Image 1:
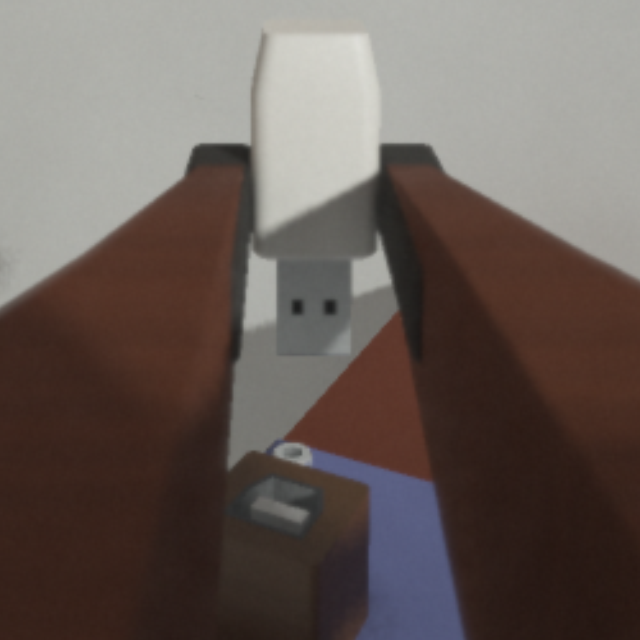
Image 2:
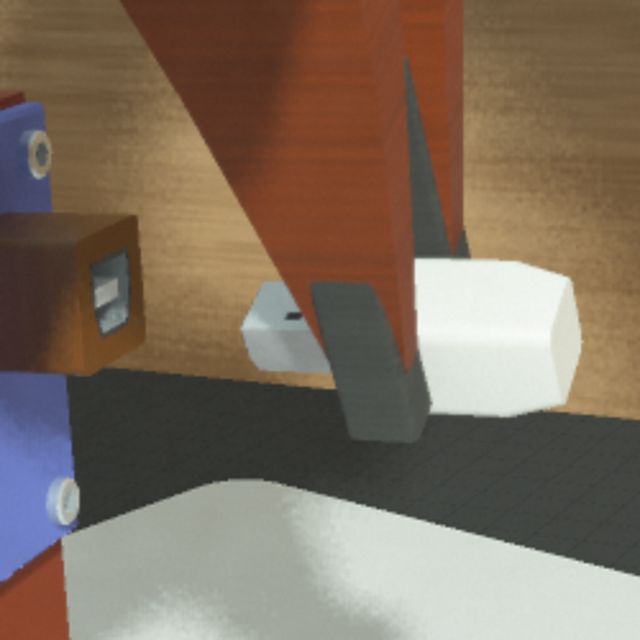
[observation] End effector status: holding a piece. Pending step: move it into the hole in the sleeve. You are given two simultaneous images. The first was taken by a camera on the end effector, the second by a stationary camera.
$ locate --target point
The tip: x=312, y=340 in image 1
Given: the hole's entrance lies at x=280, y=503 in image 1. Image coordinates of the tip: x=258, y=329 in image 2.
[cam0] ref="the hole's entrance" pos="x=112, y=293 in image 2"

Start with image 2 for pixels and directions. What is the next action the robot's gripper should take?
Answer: Turn the piece 27° clockwise, as seen from its back end. Move the piece 3.4 mm up in the image and 1.8 mm away from the camera. Then guide it straight in.
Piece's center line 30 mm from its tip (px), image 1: x=314, y=77
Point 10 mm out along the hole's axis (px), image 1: x=280, y=422
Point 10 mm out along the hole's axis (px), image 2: x=191, y=296
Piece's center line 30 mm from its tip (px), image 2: x=517, y=339
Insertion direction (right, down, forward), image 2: [-0.94, -0.02, 0.34]
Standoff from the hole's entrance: 19.1 mm
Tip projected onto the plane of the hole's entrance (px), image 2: x=103, y=323
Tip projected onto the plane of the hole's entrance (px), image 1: x=311, y=495
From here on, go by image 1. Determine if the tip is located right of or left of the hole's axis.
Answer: Right
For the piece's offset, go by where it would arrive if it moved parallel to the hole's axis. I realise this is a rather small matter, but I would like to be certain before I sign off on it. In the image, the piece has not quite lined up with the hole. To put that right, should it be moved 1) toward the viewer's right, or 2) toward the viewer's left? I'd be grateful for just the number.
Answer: 2
